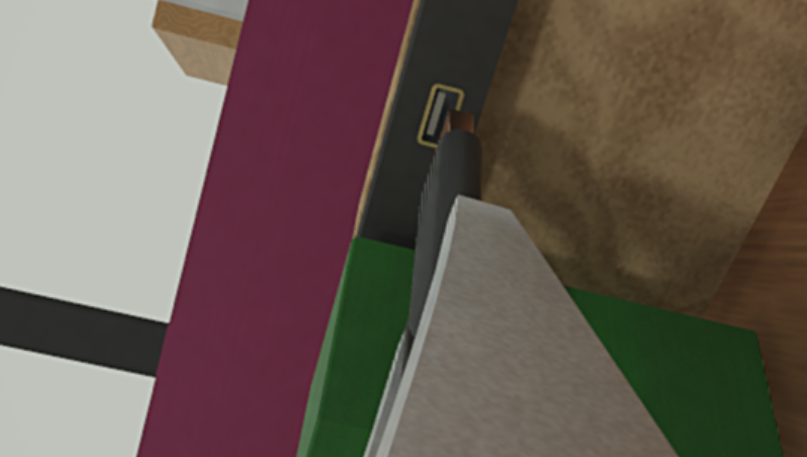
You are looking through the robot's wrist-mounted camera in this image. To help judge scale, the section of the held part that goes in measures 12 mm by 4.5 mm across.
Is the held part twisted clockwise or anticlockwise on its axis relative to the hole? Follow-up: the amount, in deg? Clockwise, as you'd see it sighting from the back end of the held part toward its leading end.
clockwise, 1°

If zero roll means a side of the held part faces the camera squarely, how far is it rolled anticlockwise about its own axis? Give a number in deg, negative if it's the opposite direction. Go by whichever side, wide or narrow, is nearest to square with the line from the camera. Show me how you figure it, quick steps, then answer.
Across its leading end, its midline runs from (440, 135) to (464, 141)
Square to the camera, that would run from (440, 137) to (464, 139)
So it's rolled about 14° clockwise
So: -14

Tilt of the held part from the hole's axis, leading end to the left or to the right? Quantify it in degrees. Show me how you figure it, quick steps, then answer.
Leading end at (452, 138)
20 mm back along its center line: (449, 197)
If it were straight, that would be at (449, 197)
The difference has a component of 0.1 px to the right
At about 5.94 px/mm, that's 0.1 / 5.94 = 0.0 mm
Its back end leans asin(0.0 / 20) = 0° that way
So: 0°

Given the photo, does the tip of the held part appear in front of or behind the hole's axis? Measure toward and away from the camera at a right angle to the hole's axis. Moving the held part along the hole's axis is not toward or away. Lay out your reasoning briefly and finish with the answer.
Leading end at (452, 138), hole at (440, 117)
Gap along the axis ≈ 13.0 mm
Pushed straight in, it lands at (454, 104)
Its miss has a component of 13.4 px toward the viewer
Scale that way ≈ 4.53 px/mm
Offset = 13.4 / 4.53 = 3.0 mm
So: in front

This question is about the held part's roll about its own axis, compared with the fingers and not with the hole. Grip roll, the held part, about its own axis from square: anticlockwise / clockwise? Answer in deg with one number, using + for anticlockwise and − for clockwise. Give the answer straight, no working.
1
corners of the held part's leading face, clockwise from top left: (450, 107), (473, 114), (454, 168), (431, 161)
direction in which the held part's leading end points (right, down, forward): [0.01, -0.58, 0.82]
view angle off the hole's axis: 29°
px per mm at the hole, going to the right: 5.1
